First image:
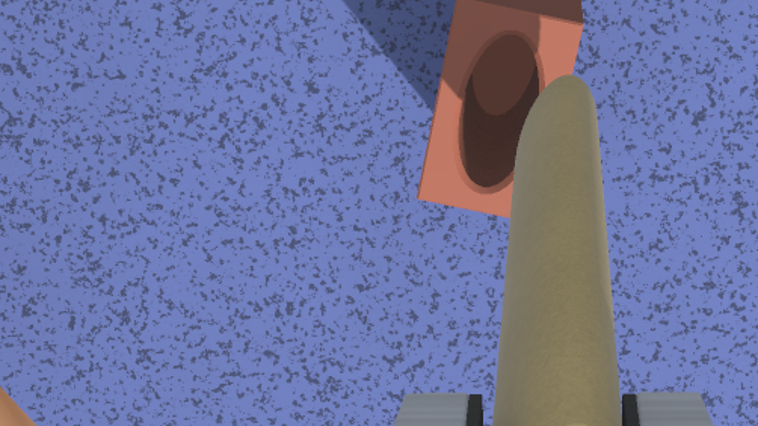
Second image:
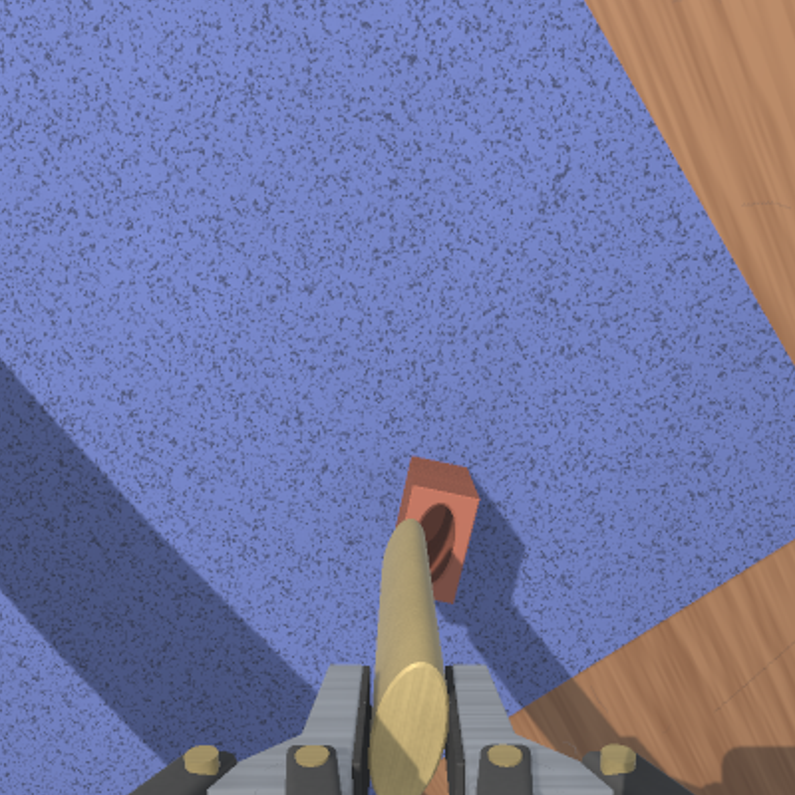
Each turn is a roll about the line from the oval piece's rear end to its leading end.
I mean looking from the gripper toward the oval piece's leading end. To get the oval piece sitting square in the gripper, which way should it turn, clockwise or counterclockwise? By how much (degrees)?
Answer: 11.7 degrees counterclockwise

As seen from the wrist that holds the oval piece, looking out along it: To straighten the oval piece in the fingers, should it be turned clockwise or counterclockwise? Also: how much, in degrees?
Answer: 11.7 degrees counterclockwise
